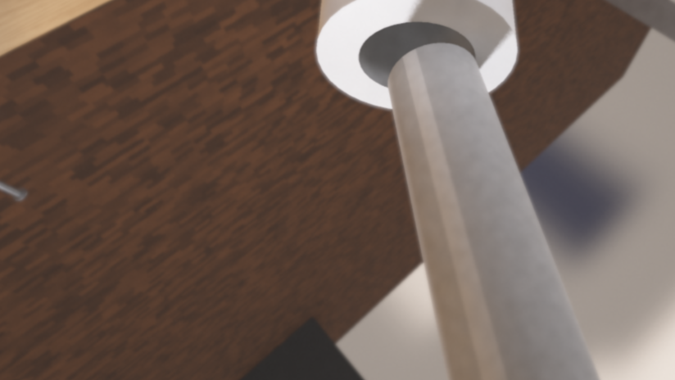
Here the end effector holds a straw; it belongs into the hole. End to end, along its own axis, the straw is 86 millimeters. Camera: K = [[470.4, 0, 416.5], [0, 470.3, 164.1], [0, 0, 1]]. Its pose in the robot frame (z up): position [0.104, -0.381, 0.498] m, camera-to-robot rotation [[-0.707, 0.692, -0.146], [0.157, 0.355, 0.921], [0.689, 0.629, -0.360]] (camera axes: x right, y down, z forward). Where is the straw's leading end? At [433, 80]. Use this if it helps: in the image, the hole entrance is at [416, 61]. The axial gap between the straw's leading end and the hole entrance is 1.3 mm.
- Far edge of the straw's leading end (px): [434, 112]
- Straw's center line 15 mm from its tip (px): [479, 238]
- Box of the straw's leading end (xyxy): [387, 43, 478, 113]
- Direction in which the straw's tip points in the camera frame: [-0.18, -0.78, 0.60]
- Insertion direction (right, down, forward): [0.00, -0.92, 0.40]
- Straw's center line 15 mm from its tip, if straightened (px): [436, 261]
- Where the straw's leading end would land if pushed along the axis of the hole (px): [433, 67]

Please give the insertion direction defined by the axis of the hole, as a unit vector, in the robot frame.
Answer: [-0.69, 0.04, -0.72]

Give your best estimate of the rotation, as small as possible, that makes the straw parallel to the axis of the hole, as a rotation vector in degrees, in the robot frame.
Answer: [-8, 12, 9]

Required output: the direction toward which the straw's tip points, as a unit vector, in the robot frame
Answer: [-0.50, 0.25, -0.83]

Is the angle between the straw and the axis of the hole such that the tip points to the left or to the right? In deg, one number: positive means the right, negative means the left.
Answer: -10

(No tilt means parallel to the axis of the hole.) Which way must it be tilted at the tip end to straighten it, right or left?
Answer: right

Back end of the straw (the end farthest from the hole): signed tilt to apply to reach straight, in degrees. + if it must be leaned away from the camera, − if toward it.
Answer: 14°

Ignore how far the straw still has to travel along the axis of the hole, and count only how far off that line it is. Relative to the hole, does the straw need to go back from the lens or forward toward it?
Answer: Forward toward the lens, 1 mm.
